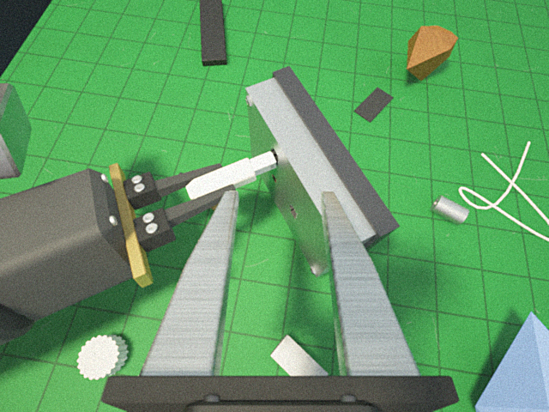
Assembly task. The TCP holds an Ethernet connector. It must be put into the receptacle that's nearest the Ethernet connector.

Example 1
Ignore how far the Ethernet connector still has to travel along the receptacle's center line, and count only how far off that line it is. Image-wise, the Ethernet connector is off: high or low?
Low
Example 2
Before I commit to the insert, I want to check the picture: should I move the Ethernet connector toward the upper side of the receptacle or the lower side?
Move it toward the upper side in the picture.
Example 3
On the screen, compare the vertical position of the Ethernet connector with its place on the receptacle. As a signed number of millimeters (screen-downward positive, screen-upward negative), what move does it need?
-1.7 mm
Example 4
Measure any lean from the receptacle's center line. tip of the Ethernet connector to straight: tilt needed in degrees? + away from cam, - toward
+6°
